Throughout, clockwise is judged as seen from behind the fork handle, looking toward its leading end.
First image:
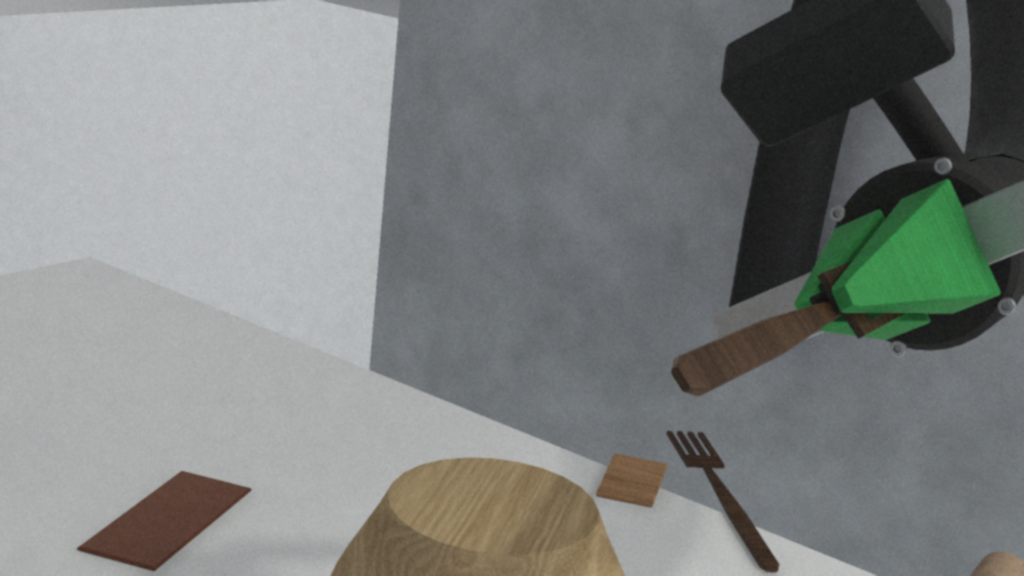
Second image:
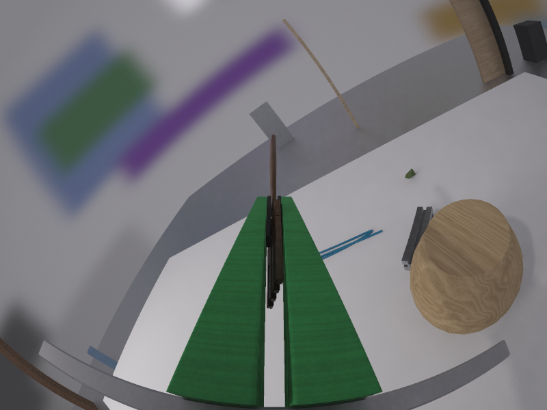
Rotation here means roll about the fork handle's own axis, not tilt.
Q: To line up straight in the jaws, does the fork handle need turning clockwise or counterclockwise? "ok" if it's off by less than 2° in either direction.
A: Counterclockwise
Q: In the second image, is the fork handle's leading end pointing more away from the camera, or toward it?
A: Away
